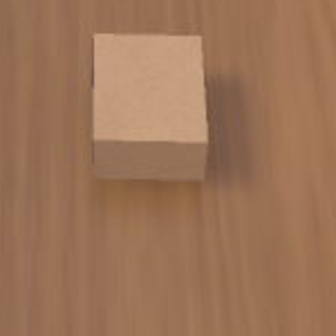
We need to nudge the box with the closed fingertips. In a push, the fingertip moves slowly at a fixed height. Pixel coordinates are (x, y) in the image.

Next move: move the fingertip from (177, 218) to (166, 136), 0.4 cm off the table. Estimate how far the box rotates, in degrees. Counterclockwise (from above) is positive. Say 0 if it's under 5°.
30
